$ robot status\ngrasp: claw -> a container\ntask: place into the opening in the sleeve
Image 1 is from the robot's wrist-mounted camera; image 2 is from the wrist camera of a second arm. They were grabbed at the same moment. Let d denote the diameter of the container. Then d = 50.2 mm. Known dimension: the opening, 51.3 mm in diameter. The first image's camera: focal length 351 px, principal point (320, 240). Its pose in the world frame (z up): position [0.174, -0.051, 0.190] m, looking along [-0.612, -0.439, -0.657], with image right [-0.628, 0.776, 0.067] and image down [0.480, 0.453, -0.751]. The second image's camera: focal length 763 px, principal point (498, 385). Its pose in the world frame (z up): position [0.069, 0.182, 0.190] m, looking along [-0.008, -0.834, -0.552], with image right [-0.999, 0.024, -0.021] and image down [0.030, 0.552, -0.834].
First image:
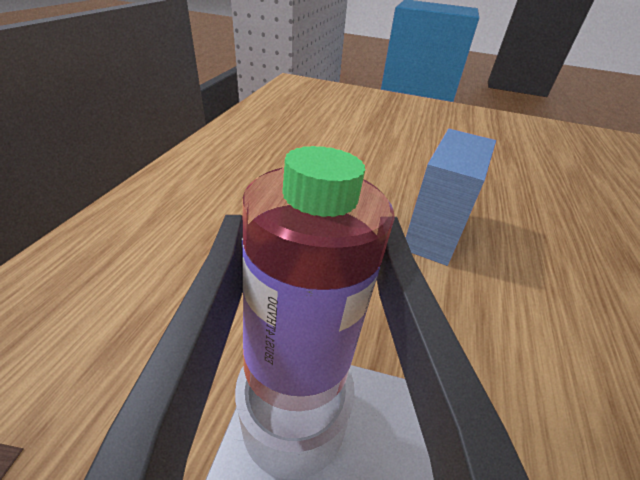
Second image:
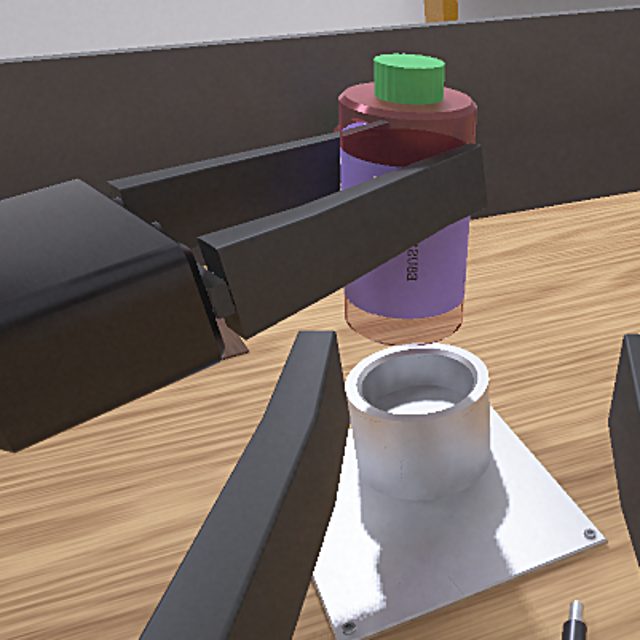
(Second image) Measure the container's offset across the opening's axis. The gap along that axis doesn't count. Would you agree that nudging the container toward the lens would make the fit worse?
Yes

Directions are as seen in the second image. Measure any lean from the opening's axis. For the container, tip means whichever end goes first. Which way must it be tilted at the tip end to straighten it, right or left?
right
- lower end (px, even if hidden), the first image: (296, 362)
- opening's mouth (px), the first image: (295, 386)
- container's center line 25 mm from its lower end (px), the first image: (301, 328)
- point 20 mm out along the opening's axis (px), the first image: (296, 367)
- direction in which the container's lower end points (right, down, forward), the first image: [-0.13, 0.80, 0.59]
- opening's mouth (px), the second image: (417, 379)
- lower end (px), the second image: (404, 319)
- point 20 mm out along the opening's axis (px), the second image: (413, 340)
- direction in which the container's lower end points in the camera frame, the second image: [-0.08, 0.84, 0.54]
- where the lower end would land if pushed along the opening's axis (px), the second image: (410, 381)
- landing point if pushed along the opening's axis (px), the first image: (295, 393)

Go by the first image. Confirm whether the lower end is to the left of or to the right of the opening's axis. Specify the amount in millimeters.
0 mm

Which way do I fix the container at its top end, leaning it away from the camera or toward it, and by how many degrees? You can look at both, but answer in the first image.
Toward the camera, 5°

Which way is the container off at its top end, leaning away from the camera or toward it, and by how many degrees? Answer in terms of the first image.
Away from the camera, 5°
